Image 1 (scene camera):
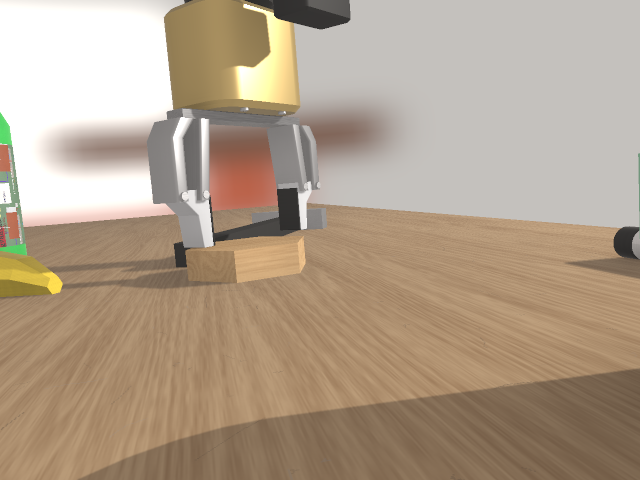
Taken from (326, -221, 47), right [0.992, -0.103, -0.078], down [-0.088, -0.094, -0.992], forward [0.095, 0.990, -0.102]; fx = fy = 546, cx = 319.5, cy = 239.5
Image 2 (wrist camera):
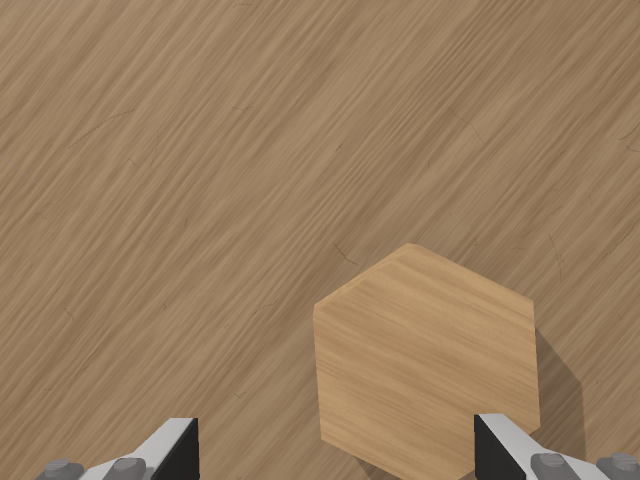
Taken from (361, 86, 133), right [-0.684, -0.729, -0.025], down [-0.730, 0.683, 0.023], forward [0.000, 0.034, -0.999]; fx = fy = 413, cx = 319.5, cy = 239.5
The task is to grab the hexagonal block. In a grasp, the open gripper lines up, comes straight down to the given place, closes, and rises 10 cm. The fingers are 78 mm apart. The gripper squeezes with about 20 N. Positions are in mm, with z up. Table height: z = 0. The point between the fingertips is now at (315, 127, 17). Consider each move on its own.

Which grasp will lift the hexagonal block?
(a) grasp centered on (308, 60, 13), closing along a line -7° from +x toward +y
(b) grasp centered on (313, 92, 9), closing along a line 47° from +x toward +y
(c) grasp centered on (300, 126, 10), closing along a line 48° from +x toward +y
(b)

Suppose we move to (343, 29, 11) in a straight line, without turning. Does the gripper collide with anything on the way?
Yes.

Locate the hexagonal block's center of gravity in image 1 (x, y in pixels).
(248, 257)

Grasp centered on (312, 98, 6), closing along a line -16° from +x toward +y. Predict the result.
It's held firmly, and lifts cleanly.

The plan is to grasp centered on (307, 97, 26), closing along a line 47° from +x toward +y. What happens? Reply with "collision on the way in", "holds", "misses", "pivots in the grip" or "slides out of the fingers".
misses

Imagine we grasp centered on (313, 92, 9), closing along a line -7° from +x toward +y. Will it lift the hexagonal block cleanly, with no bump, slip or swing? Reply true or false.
true

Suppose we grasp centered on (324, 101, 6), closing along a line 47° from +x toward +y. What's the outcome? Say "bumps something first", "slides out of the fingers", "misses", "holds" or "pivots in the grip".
bumps something first
